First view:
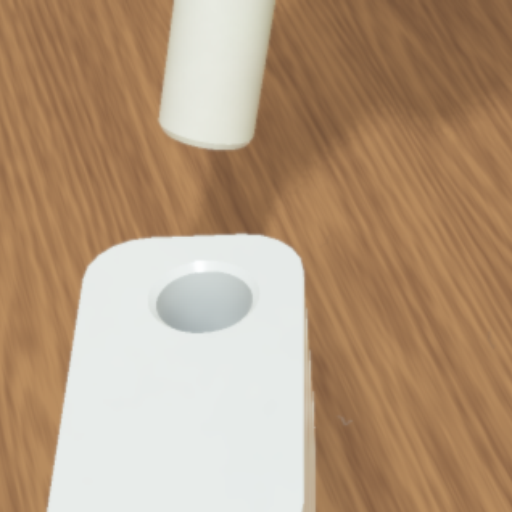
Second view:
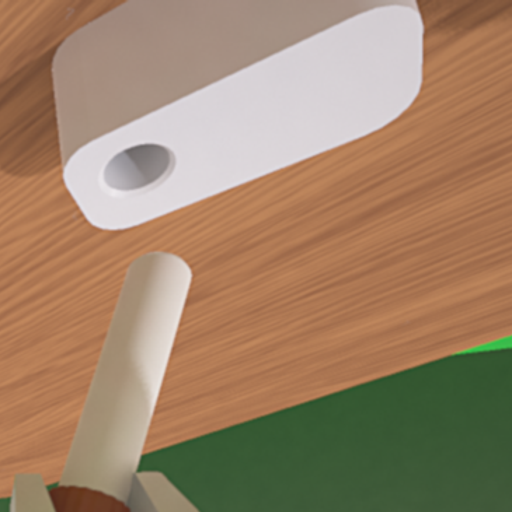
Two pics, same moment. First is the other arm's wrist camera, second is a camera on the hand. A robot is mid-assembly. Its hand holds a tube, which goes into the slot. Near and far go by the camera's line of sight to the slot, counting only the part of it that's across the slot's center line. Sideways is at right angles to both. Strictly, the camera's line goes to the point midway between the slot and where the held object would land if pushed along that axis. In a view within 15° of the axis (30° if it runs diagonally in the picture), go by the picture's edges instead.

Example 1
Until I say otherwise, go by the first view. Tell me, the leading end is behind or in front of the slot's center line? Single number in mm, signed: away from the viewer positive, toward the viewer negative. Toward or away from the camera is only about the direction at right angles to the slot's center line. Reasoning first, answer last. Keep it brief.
The first view: leading end at (205, 134), slot at (203, 296)
The second view: leading end at (159, 271), slot at (136, 171)
Let g be the gap along the axis, d the offset away from the first view's camera, and s the offset to the right in the first view
s ≈ 3.3 mm
In the first view it looks 21.6 mm out along the axis: 0.77 g + 0.63 d - 0.01 s = 21.6
In the second view it looks 1.7 mm across the axis (right is positive): -0.95 d - 0.31 s = 1.7
Solving: g = 30.4 mm, d = -2.9 mm
So: -2.9

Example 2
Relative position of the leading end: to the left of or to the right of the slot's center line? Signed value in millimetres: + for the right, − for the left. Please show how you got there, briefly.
Leading end at (205, 134), slot at (203, 296)
Gap along the axis ≈ 30.4 mm
Pushed straight in, it lands at (227, 305)
Its miss has a component of 21.8 px to the right
Scale that way ≈ 6.63 px/mm
Offset = 21.8 / 6.63 = 3.3 mm
So: 3.3

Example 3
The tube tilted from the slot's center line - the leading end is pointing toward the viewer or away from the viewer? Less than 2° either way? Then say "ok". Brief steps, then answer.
If it were straight, the tube would be seen about 56° from end-on
It's seen about 72° from end-on
Its rear end leans 72 - 56 = 16° away from the viewer, so its leading end points toward the viewer
So: toward

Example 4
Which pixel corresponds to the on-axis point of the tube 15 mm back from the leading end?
(221, 24)

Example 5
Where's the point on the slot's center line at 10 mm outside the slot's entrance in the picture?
(196, 243)

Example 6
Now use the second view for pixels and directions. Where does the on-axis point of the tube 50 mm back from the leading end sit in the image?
(98, 473)

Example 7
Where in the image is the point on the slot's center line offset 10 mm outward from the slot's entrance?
(141, 207)

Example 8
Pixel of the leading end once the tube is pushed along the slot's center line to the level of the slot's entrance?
(142, 157)
